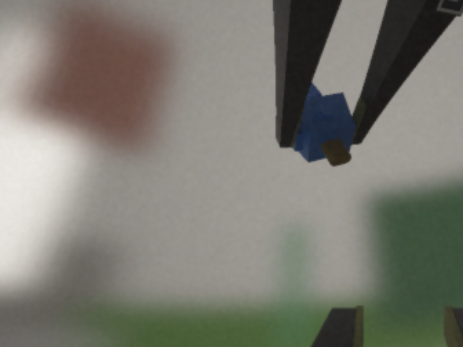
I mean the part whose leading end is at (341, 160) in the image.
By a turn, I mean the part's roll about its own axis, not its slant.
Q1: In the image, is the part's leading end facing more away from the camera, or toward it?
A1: Toward
